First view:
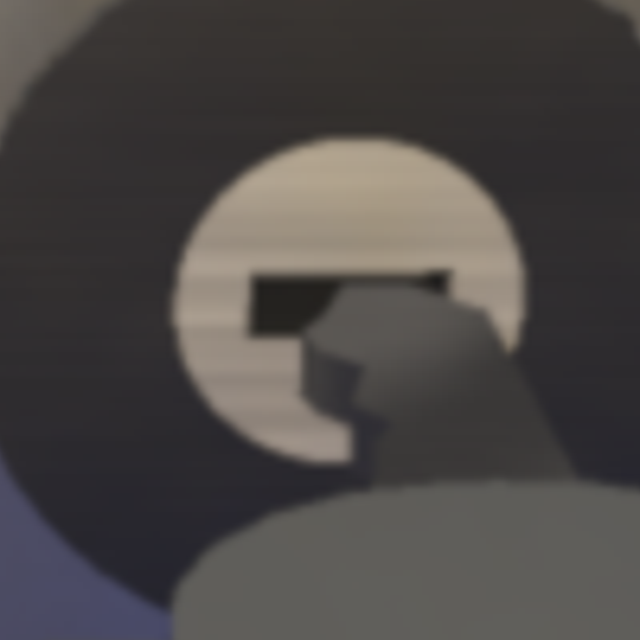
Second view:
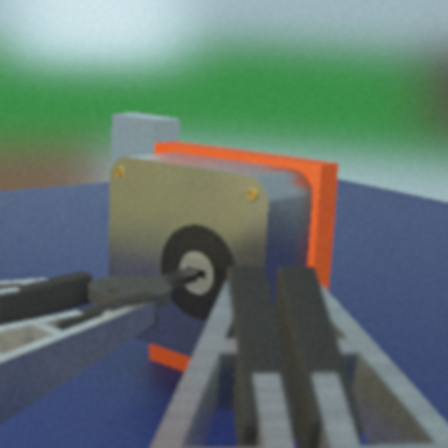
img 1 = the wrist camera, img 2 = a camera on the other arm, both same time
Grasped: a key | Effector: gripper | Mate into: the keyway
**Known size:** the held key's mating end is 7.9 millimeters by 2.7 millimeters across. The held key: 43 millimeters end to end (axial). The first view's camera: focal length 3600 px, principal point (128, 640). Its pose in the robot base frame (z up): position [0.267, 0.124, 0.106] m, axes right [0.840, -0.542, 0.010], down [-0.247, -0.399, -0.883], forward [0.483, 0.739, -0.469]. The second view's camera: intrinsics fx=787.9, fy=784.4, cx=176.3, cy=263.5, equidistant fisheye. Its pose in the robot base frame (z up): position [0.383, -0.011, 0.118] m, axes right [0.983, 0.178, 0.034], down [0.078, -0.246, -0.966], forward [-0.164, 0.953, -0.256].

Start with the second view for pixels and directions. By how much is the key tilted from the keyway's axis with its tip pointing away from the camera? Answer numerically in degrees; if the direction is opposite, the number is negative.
4

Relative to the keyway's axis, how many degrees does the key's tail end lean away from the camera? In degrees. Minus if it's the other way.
-4

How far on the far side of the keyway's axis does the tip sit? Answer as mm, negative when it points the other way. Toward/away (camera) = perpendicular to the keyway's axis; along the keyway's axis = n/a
-0.8
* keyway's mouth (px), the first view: (349, 304)
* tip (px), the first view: (372, 316)
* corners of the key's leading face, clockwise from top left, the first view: (343, 285), (403, 283), (400, 346), (341, 348)
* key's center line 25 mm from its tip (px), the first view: (497, 594)
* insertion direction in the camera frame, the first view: [-0.03, -0.47, 0.88]
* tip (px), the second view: (193, 273)
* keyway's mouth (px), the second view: (196, 272)
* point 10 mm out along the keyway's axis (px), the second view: (175, 278)
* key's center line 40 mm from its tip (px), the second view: (110, 298)
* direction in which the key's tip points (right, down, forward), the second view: [0.60, -0.17, 0.78]
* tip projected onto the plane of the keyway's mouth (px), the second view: (198, 271)
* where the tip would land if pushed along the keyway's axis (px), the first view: (366, 294)
